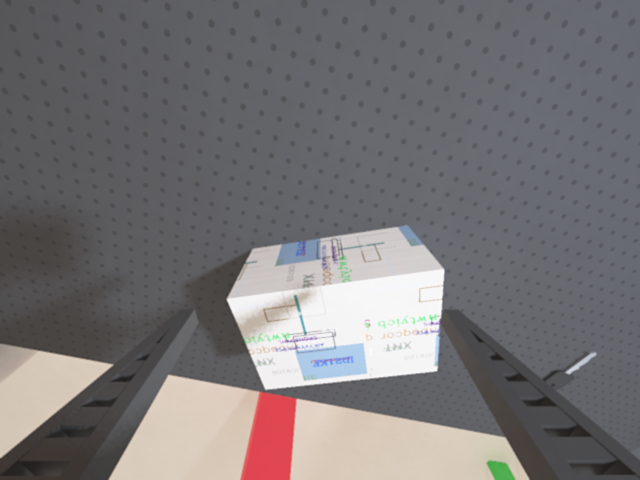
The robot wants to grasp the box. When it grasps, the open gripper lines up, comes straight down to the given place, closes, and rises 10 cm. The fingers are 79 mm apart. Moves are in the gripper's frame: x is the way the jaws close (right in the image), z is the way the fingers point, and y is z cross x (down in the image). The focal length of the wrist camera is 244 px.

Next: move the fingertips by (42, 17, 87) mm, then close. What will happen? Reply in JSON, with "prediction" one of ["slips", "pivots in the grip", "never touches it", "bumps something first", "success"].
{"prediction": "slips"}

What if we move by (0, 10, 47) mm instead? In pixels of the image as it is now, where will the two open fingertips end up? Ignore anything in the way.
(242, 265) and (396, 265)

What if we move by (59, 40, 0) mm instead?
(368, 393) and (567, 393)

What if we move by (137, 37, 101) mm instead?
(447, 256) and (551, 256)

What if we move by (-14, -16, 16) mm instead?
(165, 248) and (391, 248)
